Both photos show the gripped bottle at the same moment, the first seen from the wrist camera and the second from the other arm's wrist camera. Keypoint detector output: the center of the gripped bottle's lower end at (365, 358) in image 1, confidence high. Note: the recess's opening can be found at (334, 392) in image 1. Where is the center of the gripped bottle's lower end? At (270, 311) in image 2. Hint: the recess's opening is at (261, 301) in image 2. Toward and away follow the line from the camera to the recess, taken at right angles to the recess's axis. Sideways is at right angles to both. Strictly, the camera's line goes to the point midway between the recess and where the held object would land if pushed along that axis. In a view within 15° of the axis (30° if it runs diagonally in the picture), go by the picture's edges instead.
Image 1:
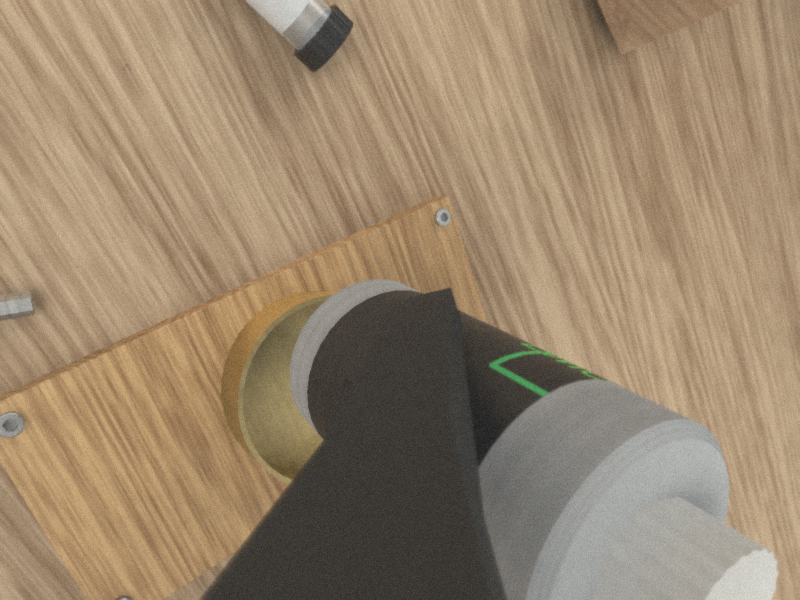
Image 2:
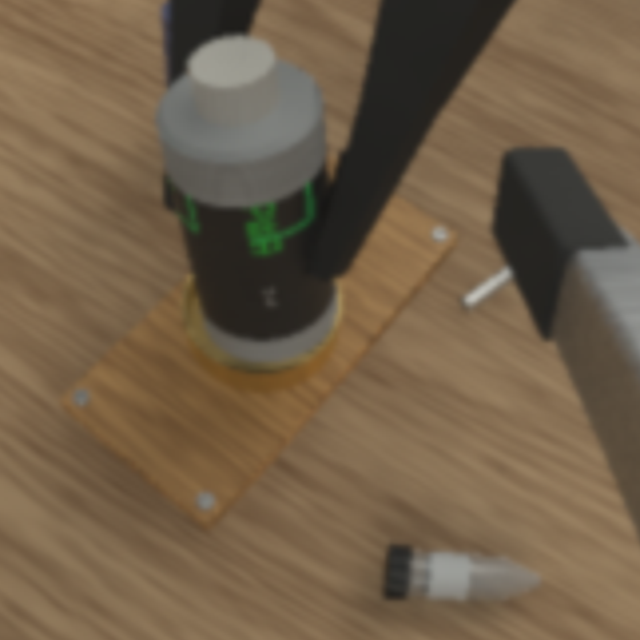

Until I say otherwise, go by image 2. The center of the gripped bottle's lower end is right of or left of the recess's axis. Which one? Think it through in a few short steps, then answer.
Leading end at (270, 311), recess at (261, 301)
Gap along the axis ≈ 12.9 mm
Pushed straight in, it lands at (270, 330)
Its miss has a component of 8.7 px right
Scale that way ≈ 3.07 px/mm
Offset = 8.7 / 3.07 = 2.8 mm
Final answer: Right
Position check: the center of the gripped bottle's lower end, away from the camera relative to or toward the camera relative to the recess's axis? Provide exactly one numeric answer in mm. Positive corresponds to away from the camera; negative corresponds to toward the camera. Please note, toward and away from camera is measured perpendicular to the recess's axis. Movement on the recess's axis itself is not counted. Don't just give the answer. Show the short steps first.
Image 2: leading end at (270, 311), recess at (261, 301)
Image 1: leading end at (365, 358), recess at (334, 392)
Let g be the gap along the axis, d the offset away from image 2's camera, and s the offset to the right in image 2
s ≈ 2.8 mm
In image 2 it looks -3.2 mm out along the axis: 0.5 g + 0.87 d - 0.01 s = -3.2
In image 1 it looks -10.9 mm across the axis (down is positive): 1.0 d + 0.05 s = -10.9
Solving: g = 12.9 mm, d = -11.0 mm
Final answer: -11.0
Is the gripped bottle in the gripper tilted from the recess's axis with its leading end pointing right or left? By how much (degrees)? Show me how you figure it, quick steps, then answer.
Leading end at (270, 311)
50 mm back along its center line: (252, 195)
If it were straight, that would be at (269, 219)
The difference has a component of 16.9 px left
At about 3.72 px/mm, that's 16.9 / 3.72 = 4.5 mm
Its tail end leans asin(4.5 / 50) = 5° that way, so its leading end points right
Final answer: Right, 5 degrees
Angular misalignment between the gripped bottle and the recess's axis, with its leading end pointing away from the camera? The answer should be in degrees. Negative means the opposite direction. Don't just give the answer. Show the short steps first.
If it were straight, the gripped bottle would be seen about 29° from end-on
It's seen about 39° from end-on
Its tail end leans 39 - 29 = 10° away from the camera, so its leading end points toward the camera
Final answer: -10
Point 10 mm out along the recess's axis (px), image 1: (351, 400)
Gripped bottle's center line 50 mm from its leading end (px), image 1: (493, 452)
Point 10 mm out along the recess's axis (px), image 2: (261, 285)
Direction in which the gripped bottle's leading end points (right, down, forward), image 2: [0.11, 0.71, 0.70]
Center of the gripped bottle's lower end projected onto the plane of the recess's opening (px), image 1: (342, 350)
